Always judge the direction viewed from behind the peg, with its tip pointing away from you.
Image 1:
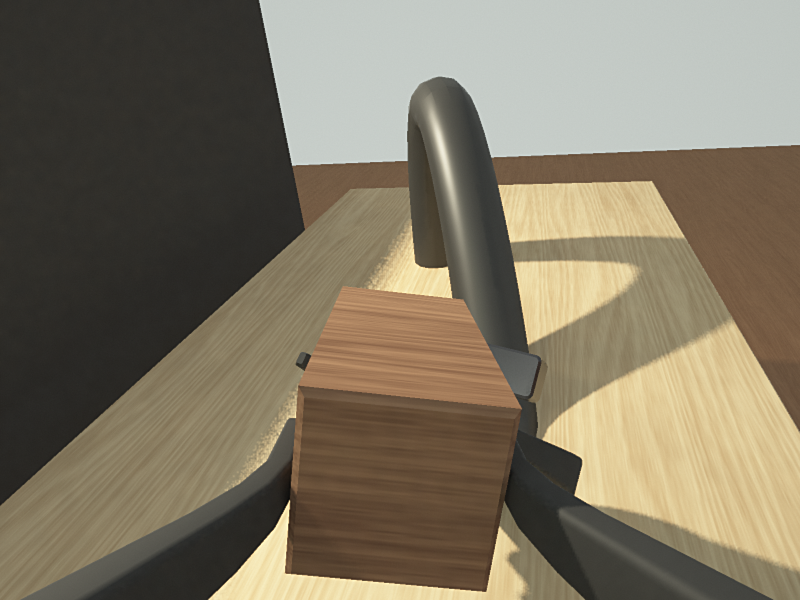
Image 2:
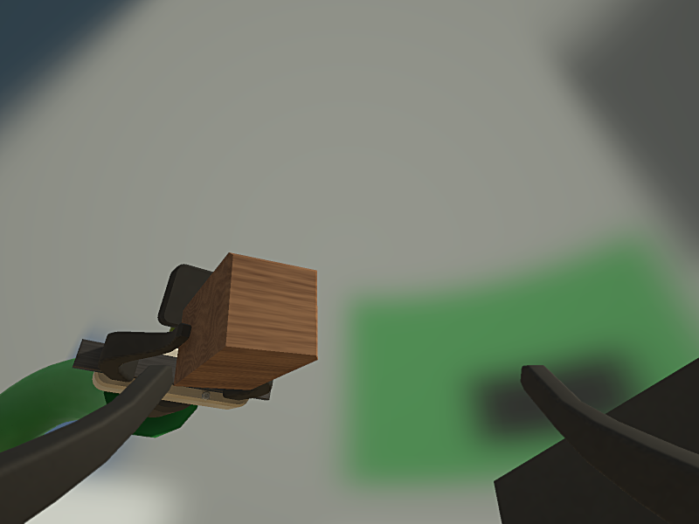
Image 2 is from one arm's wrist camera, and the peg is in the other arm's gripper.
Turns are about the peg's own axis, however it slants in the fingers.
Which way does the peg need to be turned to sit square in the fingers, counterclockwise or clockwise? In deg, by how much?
Counterclockwise, 7 deg

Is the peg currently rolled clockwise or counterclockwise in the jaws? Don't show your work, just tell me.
Clockwise
